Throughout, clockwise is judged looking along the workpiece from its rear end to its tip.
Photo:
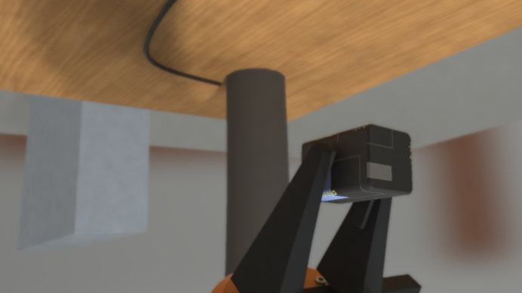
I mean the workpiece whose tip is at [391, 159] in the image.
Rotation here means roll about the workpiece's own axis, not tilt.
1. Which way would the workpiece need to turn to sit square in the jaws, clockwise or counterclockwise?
Clockwise
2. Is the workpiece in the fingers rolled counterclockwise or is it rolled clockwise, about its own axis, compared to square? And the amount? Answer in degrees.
4 degrees counterclockwise
